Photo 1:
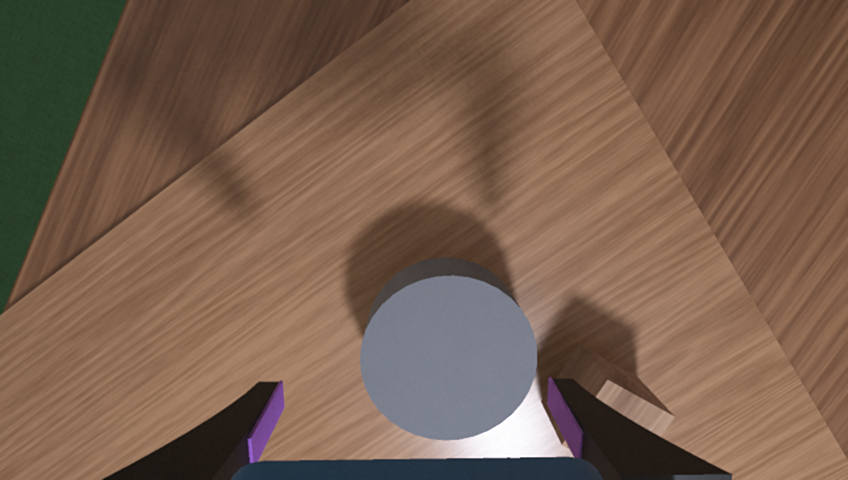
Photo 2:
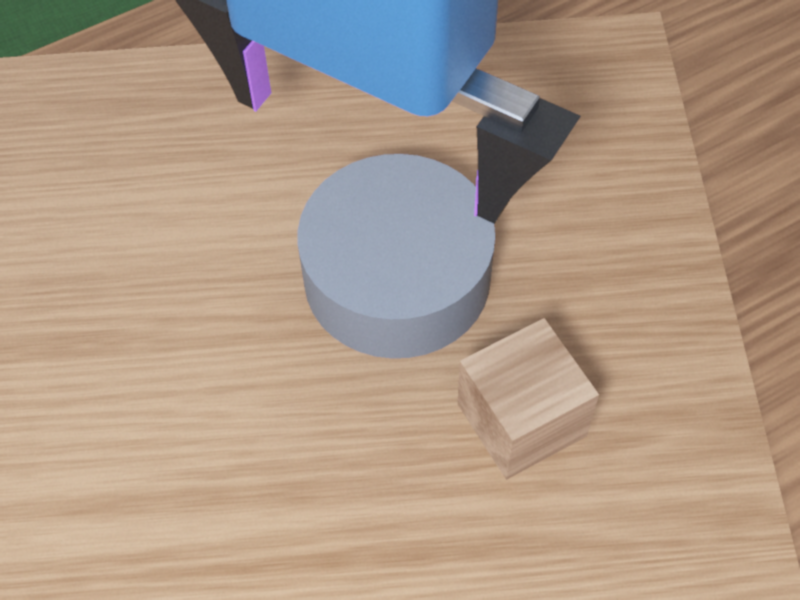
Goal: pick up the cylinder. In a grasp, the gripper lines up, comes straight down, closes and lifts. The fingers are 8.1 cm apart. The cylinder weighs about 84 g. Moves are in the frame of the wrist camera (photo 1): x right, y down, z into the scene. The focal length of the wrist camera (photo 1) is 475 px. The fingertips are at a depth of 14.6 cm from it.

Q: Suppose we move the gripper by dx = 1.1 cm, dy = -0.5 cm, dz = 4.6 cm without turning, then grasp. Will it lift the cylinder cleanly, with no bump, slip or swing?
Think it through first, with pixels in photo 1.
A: Open fingertips: (345, 345) and (546, 343)
Their height above the table: 1.2 cm
Way in: clear.
The fingers overlap it by 1.5 cm from their tips.
Width at the pads: 6.5 cm
Once gripped, the pads press on it head-on.
Weight: about 84 g
Center of mass: (446, 345), 0.0 cm horizontally from the middle of where it's gripped
The pads can hold that.
Answer: Yes
